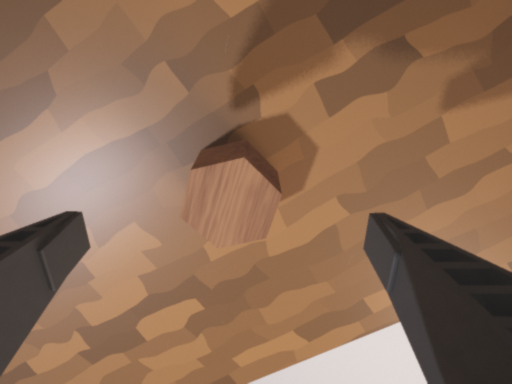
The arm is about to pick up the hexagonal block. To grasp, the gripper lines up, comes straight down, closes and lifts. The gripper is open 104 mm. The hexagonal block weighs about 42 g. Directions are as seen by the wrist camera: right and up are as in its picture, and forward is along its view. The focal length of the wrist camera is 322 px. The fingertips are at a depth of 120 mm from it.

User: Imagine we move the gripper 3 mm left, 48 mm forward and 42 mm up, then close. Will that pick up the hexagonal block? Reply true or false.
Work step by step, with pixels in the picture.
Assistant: Open fingertips: [130, 138] and [329, 140]
Their height above the table: 22 mm
Way in: clear.
The fingers overlap it by 13 mm from their tips.
They only catch its edge, so the first finger pushes it aside.
Answer: false

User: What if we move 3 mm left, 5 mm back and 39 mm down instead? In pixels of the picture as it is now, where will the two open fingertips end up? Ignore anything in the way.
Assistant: [70, 339] and [360, 340]

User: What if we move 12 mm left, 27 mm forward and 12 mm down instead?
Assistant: [91, 248] and [319, 249]

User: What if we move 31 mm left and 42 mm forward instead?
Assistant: [68, 219] and [275, 220]
